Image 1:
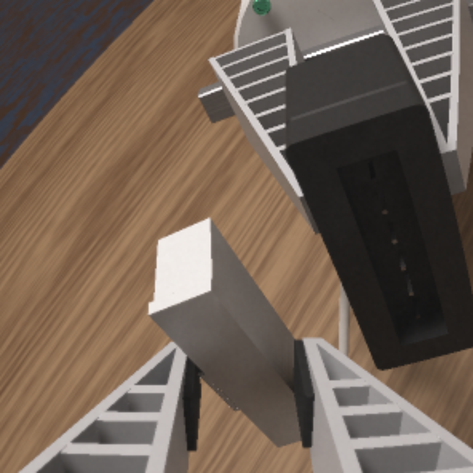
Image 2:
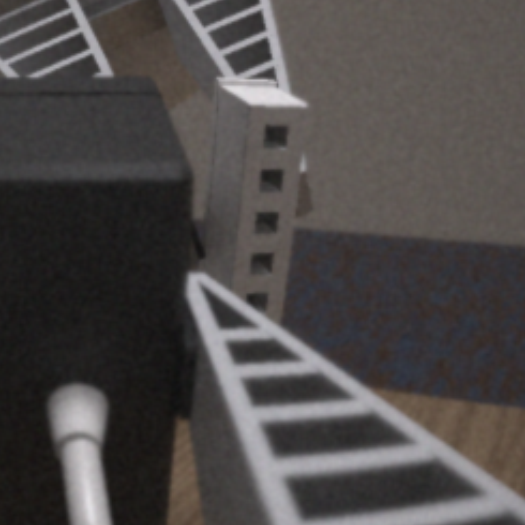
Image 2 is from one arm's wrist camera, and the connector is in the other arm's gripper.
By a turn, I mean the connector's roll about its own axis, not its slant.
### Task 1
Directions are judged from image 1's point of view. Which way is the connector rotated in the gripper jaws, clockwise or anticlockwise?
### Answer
Anticlockwise
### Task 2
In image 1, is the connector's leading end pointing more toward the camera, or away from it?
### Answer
Away
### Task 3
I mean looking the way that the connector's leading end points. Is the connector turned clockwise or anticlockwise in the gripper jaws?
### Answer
Anticlockwise
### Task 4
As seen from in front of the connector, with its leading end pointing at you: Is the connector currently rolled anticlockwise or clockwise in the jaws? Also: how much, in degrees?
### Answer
Clockwise, 25°
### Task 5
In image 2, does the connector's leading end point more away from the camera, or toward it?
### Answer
Toward
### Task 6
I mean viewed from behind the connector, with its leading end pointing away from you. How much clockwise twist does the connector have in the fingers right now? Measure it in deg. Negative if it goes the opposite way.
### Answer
-25
